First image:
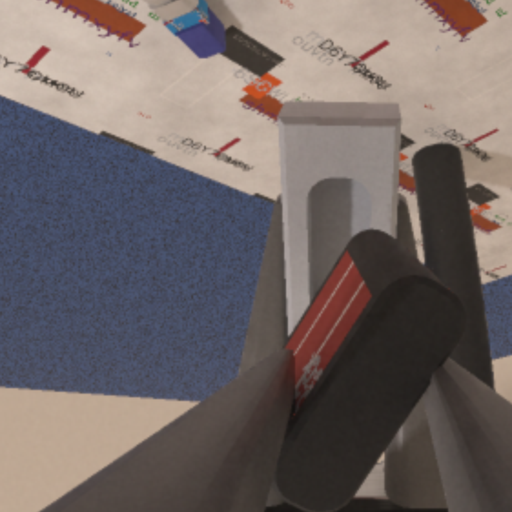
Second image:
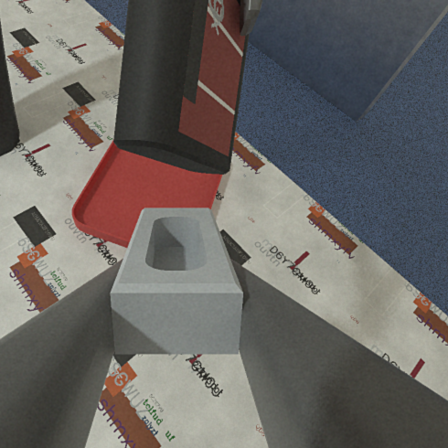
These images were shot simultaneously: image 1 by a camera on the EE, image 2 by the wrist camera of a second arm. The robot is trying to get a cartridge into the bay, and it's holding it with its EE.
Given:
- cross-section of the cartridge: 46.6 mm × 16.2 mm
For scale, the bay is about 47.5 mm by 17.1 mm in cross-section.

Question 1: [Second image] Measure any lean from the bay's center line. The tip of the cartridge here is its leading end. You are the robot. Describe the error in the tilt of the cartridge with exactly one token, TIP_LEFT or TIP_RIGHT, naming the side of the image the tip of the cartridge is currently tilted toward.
TIP_LEFT
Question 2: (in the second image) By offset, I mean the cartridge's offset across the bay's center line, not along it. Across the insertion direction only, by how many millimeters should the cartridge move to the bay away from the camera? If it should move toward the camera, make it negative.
+3 mm
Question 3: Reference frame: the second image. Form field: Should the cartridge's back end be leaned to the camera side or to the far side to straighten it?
The back end should be leaned 14° to the camera side.
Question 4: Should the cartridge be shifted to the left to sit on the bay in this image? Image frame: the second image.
Yes
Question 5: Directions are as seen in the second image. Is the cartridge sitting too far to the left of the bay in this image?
No
